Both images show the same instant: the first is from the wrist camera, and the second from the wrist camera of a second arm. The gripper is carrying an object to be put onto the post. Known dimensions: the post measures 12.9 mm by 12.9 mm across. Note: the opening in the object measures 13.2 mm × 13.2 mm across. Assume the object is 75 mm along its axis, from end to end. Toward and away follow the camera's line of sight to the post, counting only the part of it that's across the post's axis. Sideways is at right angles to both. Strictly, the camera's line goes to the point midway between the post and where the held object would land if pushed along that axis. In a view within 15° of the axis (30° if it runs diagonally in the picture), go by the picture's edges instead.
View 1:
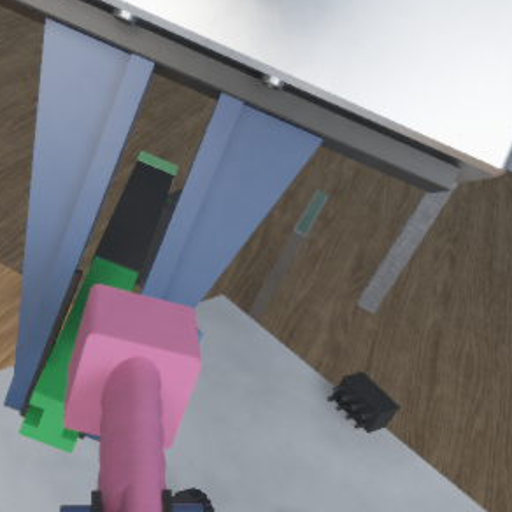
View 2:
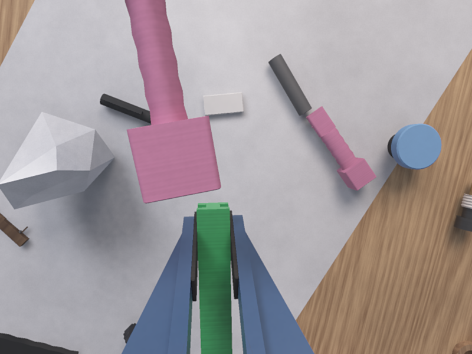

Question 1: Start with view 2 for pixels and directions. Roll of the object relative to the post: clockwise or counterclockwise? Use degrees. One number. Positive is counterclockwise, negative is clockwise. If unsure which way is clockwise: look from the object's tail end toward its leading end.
3.9
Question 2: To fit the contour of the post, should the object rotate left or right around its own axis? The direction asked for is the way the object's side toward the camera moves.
Left
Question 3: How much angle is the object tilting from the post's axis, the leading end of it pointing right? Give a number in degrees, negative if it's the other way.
8.9
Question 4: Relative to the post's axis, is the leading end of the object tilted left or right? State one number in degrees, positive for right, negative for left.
8.9
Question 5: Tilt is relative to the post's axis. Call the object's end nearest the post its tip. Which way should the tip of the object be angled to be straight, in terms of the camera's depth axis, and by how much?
Toward the camera, 4.4°
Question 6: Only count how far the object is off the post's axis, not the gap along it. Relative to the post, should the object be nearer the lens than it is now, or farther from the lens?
Farther
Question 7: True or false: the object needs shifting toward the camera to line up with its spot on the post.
False
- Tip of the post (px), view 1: x=52, y=423
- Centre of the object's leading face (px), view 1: x=130, y=340
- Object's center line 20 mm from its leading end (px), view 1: x=131, y=397
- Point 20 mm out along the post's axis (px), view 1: x=30, y=479
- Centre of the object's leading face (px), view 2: x=183, y=188
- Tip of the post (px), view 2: x=213, y=205
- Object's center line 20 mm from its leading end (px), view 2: x=169, y=118
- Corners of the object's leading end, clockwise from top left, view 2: x=151, y=187, x=215, y=175, x=222, y=189, x=142, y=204
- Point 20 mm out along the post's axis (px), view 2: x=211, y=157
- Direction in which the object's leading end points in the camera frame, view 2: [0.16, 0.97, 0.20]
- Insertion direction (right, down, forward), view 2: [0.02, 0.99, 0.11]
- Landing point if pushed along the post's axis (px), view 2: x=185, y=232
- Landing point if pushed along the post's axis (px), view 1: x=141, y=307
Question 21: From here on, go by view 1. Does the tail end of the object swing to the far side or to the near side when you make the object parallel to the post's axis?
Far side
